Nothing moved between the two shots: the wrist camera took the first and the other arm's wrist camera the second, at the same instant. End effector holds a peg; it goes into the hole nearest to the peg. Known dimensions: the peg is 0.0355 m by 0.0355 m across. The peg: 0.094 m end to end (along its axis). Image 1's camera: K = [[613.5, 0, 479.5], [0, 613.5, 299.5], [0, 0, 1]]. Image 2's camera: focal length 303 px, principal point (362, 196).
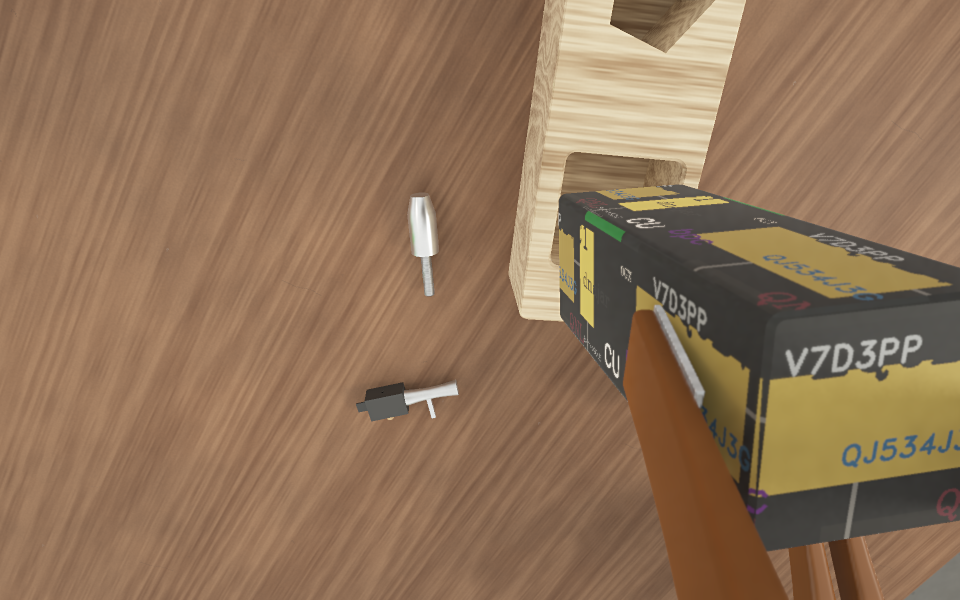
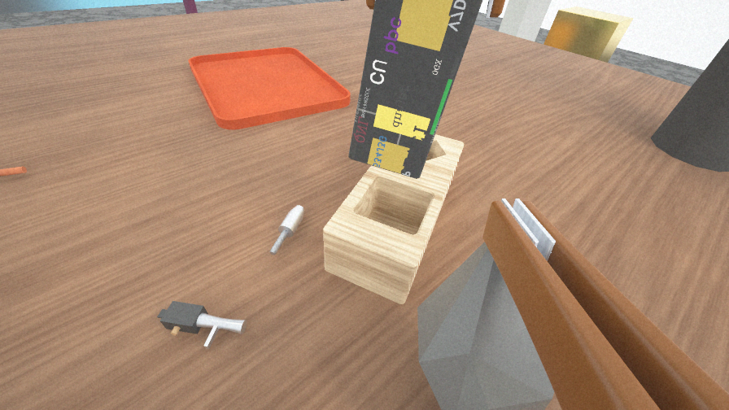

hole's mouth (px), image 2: (394, 201)
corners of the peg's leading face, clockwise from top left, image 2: (366, 131), (424, 148), (417, 179), (349, 158)

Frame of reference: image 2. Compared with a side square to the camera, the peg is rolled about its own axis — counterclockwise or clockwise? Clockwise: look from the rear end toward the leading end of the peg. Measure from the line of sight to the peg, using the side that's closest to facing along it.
clockwise
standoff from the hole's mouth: 32 mm
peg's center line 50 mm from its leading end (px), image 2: (417, 49)

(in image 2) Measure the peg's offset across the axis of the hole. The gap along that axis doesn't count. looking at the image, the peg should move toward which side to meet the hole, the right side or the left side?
the right side

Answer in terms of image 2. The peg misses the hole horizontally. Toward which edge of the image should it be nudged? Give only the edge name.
right

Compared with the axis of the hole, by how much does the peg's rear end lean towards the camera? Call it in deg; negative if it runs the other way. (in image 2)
-6

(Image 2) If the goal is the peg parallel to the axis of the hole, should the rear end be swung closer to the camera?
yes

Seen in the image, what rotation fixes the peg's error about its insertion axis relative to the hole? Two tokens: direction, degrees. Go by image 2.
clockwise 9

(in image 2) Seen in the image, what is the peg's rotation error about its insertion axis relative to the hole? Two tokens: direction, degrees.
anticlockwise 9
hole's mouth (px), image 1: (615, 215)

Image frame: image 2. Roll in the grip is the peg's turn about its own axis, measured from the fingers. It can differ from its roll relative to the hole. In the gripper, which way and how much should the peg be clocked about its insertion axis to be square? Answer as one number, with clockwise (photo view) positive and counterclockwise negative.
3°

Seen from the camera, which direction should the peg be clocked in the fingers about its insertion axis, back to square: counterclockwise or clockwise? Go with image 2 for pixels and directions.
clockwise
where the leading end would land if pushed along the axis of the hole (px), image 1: (593, 218)
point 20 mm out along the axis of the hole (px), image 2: (399, 174)
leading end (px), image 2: (389, 153)
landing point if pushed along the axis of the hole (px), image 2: (382, 198)
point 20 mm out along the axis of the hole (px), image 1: (634, 236)

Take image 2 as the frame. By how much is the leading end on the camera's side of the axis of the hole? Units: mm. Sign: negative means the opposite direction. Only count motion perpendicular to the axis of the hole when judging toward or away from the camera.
0
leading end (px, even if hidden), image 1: (621, 253)

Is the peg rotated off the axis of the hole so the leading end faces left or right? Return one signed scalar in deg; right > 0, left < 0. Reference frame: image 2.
-5
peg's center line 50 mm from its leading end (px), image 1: (712, 314)
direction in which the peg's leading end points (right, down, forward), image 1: [-0.15, -0.31, 0.94]
